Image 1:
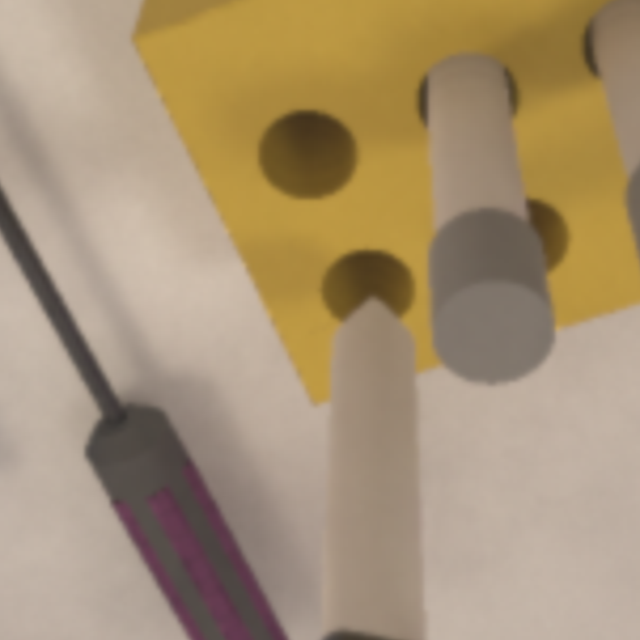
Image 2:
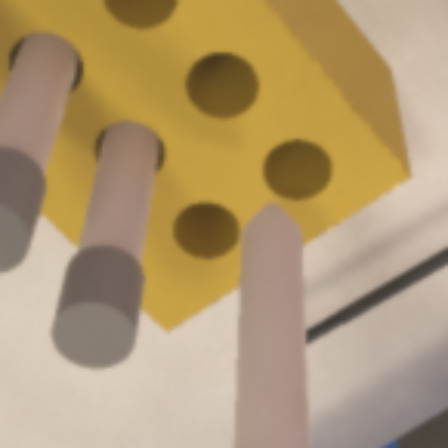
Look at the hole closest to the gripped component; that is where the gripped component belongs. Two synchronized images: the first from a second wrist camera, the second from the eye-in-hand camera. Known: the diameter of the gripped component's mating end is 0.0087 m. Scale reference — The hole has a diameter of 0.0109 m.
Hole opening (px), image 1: (368, 290)
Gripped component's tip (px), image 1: (373, 307)
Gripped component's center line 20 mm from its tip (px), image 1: (373, 416)
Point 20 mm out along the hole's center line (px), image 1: (367, 390)
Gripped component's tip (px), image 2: (271, 208)
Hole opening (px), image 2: (297, 170)
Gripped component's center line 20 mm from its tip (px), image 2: (271, 287)
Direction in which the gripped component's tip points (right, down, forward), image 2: [0.00, -0.57, 0.82]
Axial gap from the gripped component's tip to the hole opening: 10 mm
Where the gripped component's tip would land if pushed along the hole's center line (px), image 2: (271, 173)
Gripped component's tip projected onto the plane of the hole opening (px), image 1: (373, 260)
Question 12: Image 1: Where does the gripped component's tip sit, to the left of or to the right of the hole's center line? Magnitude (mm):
1 mm right
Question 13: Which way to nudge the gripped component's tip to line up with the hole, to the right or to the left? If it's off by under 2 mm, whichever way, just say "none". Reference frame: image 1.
none
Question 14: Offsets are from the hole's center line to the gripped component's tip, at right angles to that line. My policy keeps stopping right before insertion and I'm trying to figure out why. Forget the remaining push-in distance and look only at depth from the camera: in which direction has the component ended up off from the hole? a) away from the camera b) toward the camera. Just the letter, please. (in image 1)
b
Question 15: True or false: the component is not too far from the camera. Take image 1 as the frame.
True
